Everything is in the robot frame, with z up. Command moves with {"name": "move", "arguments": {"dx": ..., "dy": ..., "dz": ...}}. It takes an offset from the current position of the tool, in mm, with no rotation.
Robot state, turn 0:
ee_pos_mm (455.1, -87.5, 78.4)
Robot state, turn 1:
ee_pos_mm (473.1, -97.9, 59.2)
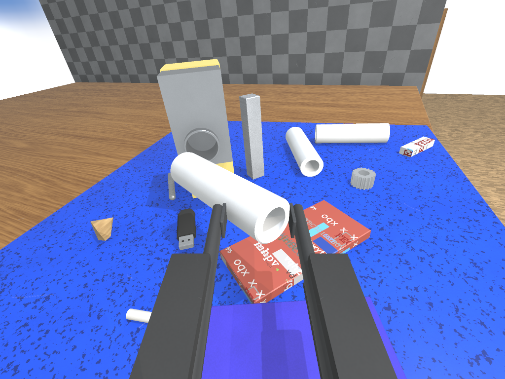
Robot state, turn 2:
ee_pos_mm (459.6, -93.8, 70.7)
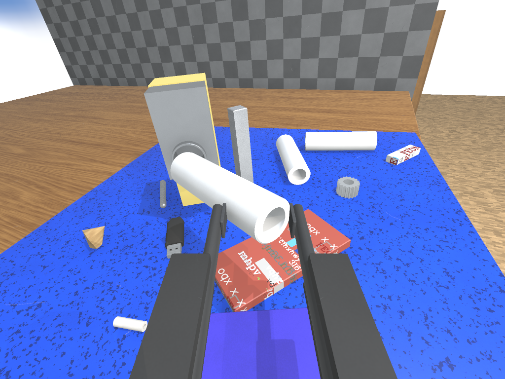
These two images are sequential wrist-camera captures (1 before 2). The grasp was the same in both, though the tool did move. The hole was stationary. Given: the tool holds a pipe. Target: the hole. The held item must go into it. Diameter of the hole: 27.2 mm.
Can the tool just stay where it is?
{"name": "move", "arguments": {"dx": 0.0, "dy": 0.0, "dz": 0.0}}
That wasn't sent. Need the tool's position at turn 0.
(455.1, -87.5, 78.4)
